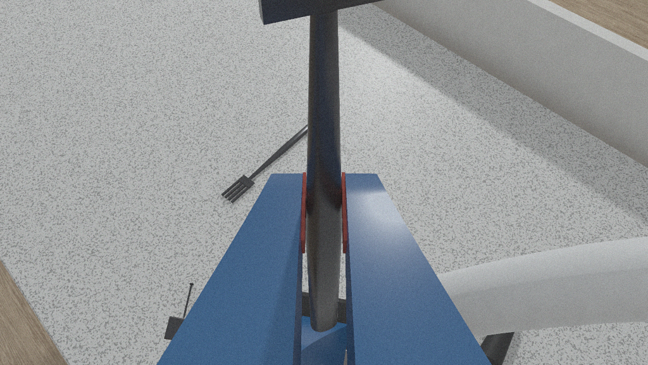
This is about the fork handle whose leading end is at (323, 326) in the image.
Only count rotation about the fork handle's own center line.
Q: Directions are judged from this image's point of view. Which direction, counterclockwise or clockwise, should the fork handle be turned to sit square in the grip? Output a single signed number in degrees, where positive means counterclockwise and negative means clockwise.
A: -19

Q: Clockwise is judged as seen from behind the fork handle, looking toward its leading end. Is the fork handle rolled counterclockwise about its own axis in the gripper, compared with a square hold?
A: yes
